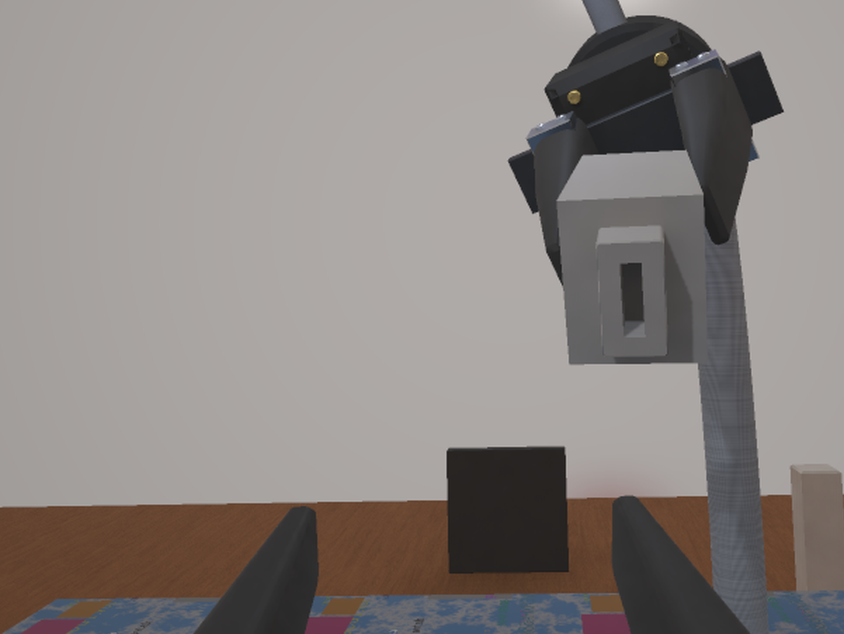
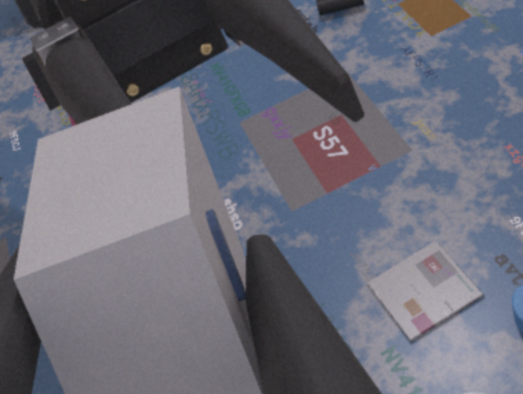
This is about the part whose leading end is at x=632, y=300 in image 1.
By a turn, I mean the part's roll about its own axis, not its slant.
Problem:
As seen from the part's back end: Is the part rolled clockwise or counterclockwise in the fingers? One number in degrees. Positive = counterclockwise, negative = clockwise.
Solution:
20
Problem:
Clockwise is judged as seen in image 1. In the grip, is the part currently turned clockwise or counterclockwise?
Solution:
Clockwise
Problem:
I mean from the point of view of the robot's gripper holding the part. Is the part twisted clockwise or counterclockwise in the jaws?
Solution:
Counterclockwise
